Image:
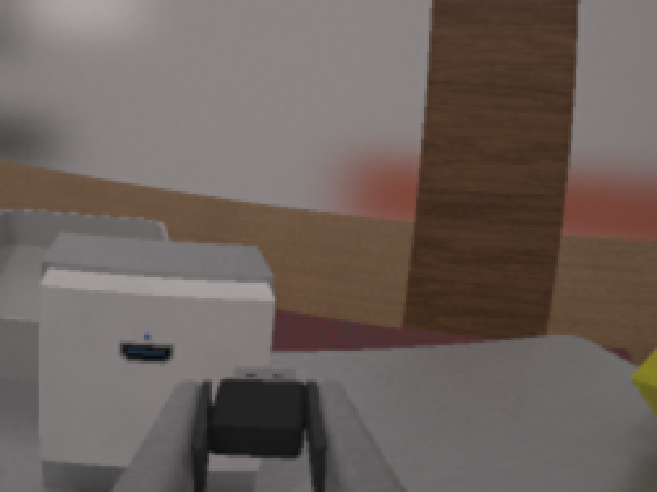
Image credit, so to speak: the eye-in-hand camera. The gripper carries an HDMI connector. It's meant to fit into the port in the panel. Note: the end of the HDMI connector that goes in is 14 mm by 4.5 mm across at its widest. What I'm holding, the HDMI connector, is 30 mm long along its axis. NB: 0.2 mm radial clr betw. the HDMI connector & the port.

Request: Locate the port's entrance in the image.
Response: [146, 353]

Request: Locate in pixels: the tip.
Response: [265, 376]

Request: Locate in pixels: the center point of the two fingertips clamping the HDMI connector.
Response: [259, 405]

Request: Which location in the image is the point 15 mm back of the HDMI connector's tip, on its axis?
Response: [260, 407]

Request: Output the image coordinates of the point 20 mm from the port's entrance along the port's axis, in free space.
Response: [145, 381]

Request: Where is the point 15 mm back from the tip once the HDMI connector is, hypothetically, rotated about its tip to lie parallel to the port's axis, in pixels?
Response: [276, 404]

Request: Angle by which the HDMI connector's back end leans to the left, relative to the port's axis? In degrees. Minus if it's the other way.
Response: 13

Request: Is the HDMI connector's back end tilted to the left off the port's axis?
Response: Yes

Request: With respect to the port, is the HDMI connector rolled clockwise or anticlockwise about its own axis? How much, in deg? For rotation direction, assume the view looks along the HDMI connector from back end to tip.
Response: 5 degrees anticlockwise

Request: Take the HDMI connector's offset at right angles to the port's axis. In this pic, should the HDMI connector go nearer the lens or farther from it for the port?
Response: Farther

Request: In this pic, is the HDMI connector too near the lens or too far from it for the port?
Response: Too near

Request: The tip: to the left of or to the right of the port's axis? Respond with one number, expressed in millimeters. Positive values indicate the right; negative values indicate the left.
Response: 30
